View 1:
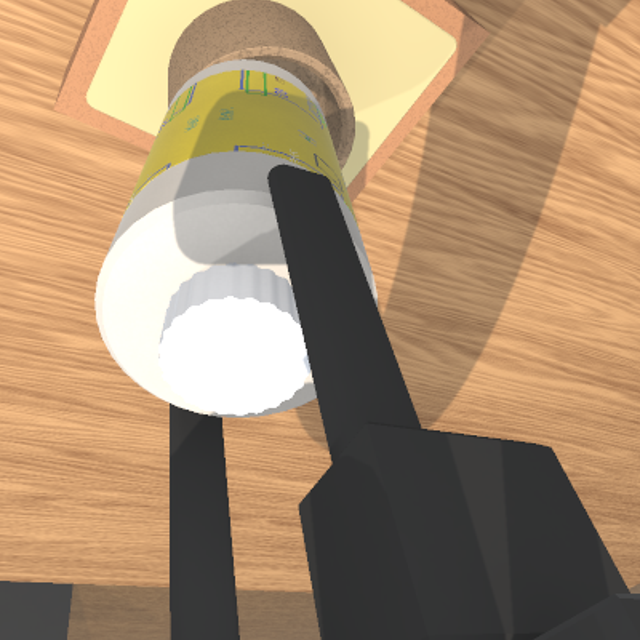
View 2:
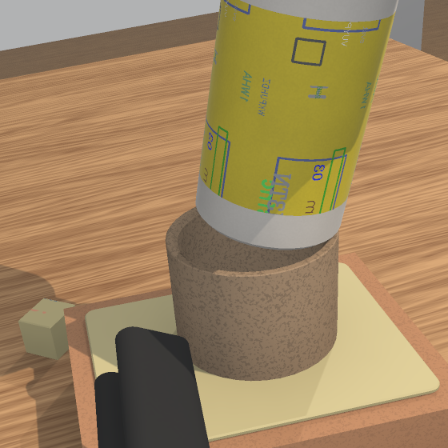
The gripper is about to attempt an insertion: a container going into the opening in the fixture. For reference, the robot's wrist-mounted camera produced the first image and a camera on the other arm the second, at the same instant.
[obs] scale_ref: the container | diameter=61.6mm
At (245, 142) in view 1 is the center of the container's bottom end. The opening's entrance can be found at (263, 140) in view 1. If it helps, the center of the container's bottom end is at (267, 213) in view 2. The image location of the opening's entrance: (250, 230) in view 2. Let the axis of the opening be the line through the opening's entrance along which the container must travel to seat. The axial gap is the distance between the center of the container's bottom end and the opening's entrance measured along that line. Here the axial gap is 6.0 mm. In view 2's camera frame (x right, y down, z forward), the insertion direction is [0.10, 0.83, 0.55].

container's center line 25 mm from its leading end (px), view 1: (244, 168)
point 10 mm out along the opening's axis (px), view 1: (266, 153)
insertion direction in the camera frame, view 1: [-0.13, -0.65, 0.74]
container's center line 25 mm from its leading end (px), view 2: (277, 159)
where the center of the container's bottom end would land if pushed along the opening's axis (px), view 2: (267, 226)
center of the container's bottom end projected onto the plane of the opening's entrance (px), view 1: (244, 134)
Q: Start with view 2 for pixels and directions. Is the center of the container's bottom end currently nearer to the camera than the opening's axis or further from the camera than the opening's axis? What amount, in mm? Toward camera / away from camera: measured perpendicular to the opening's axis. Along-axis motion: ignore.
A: 3.4 mm further
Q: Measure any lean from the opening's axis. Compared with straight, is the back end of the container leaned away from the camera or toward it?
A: Toward the camera
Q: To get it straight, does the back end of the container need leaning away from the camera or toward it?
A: Away from the camera
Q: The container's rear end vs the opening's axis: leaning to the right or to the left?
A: right
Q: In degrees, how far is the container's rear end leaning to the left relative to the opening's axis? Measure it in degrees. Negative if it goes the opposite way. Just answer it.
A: -12
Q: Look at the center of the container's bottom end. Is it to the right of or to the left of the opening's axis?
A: right
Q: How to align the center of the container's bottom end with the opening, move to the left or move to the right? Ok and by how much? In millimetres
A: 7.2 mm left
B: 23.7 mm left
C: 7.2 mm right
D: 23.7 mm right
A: A
